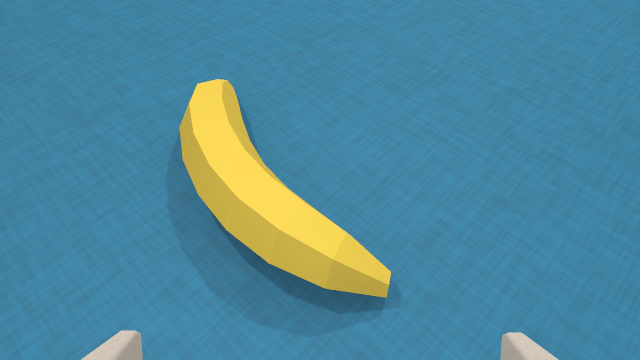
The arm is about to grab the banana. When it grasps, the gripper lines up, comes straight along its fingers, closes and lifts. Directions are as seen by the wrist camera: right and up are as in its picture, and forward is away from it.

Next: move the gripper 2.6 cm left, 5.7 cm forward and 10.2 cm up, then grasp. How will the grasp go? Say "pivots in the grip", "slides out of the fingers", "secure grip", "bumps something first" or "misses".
misses
